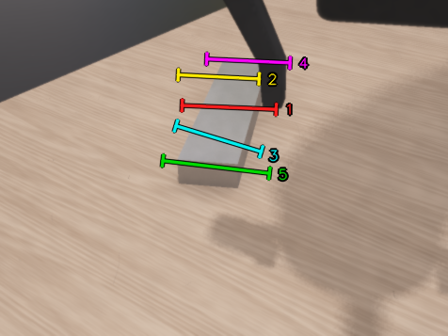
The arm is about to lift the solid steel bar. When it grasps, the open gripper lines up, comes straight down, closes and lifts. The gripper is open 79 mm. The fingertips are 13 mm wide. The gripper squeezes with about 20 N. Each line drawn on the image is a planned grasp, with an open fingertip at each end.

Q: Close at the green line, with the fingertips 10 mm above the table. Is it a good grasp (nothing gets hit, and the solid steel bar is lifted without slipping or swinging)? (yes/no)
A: no
